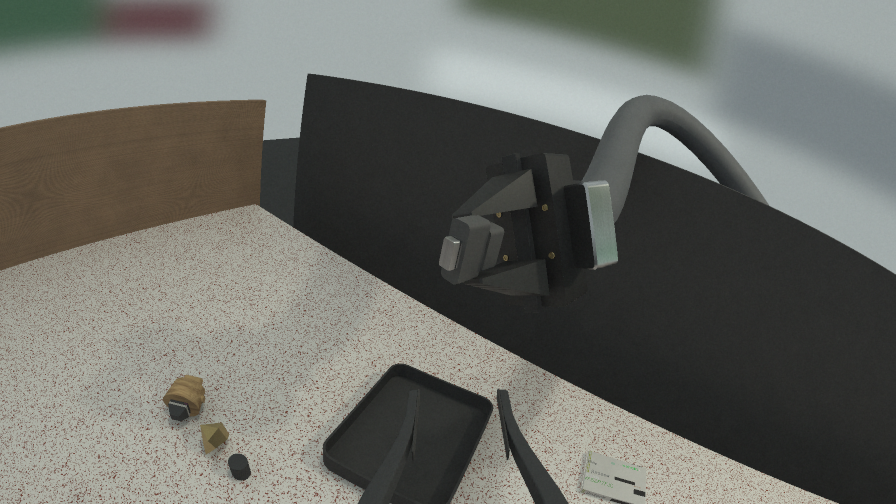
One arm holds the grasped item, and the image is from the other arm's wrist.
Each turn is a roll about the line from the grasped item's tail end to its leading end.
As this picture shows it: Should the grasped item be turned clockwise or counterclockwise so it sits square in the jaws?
Counterclockwise
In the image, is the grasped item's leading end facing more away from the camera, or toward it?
Toward
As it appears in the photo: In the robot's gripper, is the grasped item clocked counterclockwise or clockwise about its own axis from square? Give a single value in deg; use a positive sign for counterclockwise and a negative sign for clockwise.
-28
